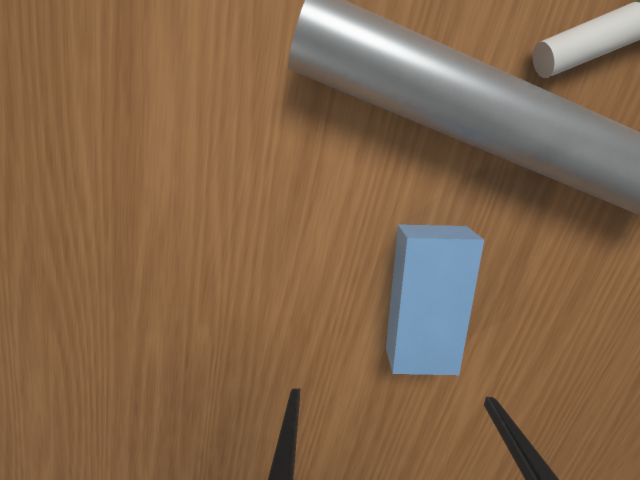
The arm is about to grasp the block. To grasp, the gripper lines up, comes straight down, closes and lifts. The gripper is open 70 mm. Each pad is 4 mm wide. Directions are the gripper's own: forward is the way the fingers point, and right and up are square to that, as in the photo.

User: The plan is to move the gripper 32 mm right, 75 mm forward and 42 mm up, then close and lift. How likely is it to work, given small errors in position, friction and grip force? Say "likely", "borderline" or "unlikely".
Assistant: likely
